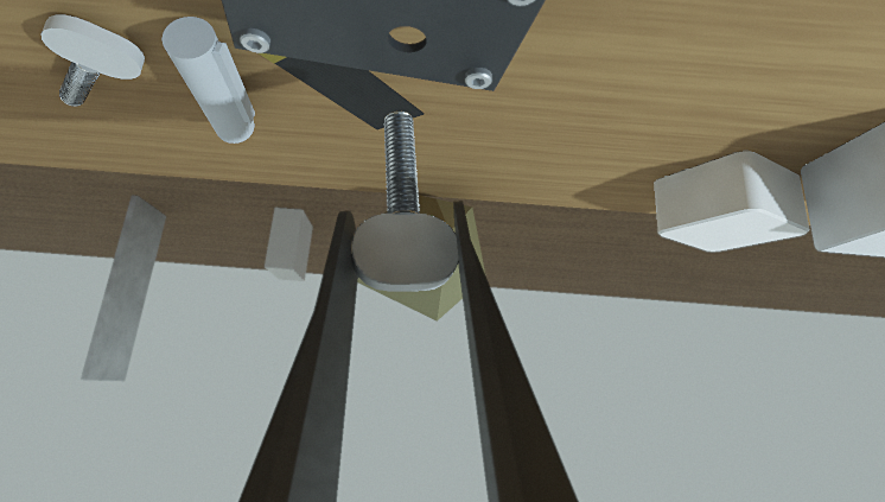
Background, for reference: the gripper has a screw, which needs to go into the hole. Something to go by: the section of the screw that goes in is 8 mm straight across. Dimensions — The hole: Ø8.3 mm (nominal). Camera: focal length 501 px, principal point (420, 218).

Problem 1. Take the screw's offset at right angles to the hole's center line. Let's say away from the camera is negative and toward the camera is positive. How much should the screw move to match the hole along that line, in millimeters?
+31.2 mm

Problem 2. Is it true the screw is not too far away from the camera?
No

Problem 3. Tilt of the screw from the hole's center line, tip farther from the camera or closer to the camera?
farther

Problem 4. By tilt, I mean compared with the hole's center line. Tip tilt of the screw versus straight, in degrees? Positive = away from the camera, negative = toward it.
+8.6°

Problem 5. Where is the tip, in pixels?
(398, 119)

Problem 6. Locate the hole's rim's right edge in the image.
(426, 42)

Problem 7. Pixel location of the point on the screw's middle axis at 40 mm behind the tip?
(405, 257)

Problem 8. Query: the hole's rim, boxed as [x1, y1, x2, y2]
[387, 26, 426, 52]

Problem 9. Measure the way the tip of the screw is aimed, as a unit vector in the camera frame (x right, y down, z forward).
[-0.06, -0.89, 0.45]

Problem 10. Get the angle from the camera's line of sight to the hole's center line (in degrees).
51.8 degrees

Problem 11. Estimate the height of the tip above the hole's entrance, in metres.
0.0013 m

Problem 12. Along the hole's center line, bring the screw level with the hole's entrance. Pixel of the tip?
(398, 115)
